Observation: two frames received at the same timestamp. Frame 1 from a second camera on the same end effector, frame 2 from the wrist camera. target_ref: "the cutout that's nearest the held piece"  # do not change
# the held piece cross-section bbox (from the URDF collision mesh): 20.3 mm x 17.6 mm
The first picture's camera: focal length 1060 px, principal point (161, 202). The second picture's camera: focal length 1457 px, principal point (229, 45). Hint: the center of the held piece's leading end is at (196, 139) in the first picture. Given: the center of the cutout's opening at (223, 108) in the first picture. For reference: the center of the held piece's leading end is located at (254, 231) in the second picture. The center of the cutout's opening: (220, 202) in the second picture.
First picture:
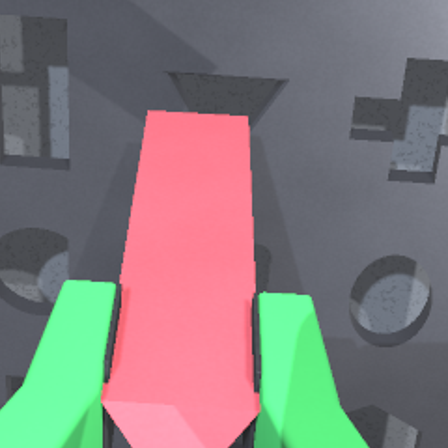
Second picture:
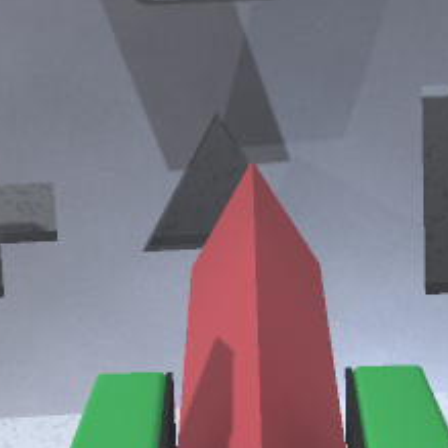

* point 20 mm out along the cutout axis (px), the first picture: (218, 152)
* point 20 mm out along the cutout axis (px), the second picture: (225, 242)
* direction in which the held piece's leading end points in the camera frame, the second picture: [0.01, -0.24, 0.97]
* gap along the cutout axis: 15.4 mm
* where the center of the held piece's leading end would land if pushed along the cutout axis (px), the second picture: (249, 201)
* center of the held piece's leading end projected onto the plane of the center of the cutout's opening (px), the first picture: (201, 107)
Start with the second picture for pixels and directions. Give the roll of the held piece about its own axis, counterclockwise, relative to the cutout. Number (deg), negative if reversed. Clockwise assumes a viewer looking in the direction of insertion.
0
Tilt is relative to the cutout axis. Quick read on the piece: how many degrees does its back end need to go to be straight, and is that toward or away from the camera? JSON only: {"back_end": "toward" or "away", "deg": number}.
{"back_end": "toward", "deg": 2}
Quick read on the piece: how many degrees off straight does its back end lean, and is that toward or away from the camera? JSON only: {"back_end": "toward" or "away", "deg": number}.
{"back_end": "away", "deg": 2}
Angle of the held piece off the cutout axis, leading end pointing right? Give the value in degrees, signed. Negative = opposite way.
3
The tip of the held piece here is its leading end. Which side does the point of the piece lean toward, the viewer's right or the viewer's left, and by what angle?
The viewer's right, 3°
